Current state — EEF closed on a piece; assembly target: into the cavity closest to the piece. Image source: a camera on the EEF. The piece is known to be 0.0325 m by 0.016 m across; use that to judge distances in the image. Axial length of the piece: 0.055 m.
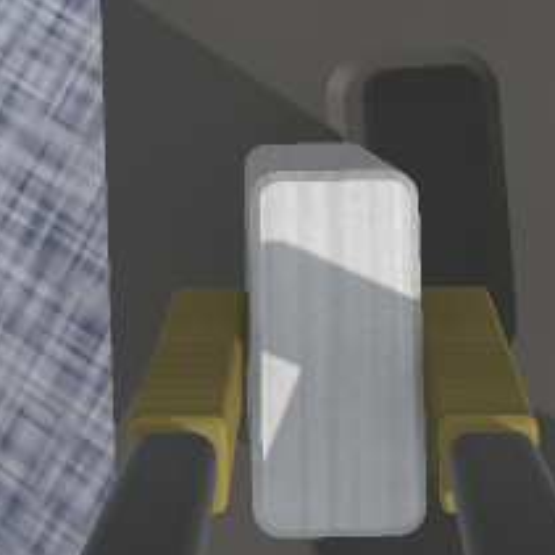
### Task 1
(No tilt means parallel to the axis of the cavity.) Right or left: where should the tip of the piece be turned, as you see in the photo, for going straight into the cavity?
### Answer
right

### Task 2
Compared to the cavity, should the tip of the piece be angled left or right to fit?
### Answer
Right.

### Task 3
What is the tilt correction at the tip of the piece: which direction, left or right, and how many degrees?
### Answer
Right, 13.5°

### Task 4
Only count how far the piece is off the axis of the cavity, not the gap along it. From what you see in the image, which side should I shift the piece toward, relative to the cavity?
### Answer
The right

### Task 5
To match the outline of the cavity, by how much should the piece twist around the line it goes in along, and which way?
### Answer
Anticlockwise, 2.5°.

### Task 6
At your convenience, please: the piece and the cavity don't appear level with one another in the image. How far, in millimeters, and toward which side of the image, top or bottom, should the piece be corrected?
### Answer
Toward the top, 8.6 mm

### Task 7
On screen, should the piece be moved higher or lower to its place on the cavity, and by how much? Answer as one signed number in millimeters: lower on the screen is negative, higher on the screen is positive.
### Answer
+8.6 mm

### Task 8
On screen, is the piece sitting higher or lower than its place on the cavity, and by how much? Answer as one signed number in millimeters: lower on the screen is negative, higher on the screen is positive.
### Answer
-8.6 mm
